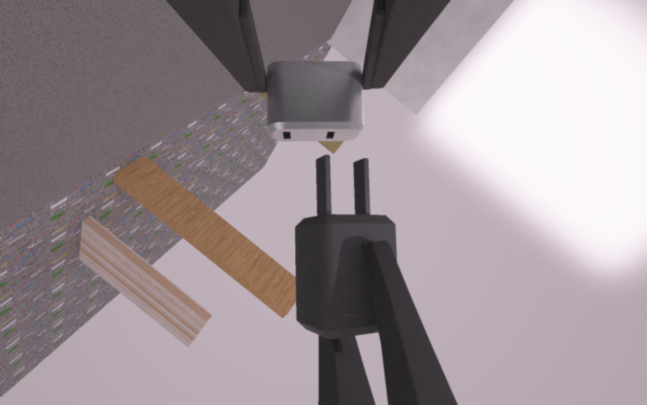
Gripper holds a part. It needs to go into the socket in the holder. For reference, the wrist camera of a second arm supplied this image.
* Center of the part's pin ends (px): (342, 158)
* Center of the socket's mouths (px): (308, 135)
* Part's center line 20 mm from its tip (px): (344, 226)
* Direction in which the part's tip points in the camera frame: [-0.02, -0.99, 0.11]
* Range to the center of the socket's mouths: 12.0 cm
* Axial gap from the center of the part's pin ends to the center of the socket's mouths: 7 mm
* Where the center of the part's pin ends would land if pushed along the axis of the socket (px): (341, 136)

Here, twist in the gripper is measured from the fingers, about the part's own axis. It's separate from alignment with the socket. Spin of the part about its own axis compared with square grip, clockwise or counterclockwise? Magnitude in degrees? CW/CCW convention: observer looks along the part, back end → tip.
0°

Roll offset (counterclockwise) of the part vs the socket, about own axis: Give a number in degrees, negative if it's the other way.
-23

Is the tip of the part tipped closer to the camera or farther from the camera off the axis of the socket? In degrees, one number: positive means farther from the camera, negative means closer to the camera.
-1

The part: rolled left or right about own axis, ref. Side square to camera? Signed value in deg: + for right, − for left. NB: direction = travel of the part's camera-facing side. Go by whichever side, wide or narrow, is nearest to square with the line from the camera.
29

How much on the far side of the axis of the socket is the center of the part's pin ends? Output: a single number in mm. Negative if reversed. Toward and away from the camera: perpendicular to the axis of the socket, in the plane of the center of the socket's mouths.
2

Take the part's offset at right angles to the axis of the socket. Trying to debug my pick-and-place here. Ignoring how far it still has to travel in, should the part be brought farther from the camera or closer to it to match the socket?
Closer
